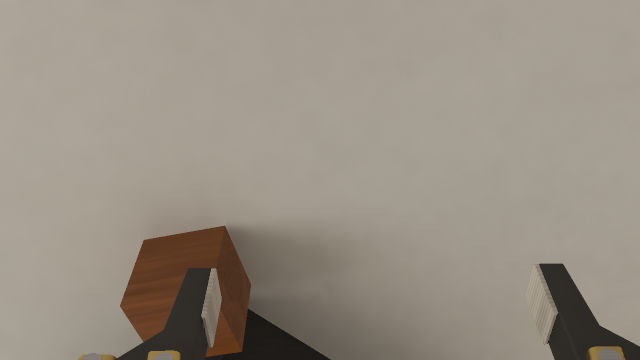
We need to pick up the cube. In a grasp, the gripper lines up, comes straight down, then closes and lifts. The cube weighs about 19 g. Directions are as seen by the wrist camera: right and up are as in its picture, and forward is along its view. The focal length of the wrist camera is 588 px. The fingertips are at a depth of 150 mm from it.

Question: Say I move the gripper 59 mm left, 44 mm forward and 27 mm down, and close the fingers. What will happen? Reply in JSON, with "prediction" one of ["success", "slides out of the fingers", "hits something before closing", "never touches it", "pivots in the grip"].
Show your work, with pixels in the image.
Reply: Open fingertips: [63, 342] and [302, 340]
Their height above the table: 37 mm
Way in: clear.
Between the pads: nothing. They close 6 mm short of it.
Answer: {"prediction": "never touches it"}
